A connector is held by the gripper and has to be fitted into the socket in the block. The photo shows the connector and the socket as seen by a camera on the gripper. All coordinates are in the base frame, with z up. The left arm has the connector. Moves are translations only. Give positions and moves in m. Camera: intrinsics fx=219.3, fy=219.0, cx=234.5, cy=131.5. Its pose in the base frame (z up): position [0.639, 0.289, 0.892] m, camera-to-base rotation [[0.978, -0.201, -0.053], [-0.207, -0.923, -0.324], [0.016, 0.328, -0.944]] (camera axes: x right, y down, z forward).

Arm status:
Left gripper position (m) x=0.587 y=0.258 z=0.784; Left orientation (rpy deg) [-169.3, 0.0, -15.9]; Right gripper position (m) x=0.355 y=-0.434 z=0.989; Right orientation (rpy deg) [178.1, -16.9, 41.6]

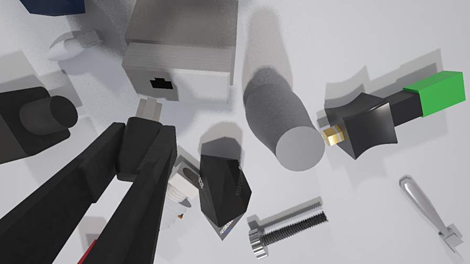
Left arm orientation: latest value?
[-169.3, 0.0, -15.9]
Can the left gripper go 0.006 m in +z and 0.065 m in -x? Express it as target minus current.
x=-0.065 y=0.000 z=0.006
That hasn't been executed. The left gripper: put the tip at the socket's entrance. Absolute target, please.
x=0.594 y=0.267 z=0.776
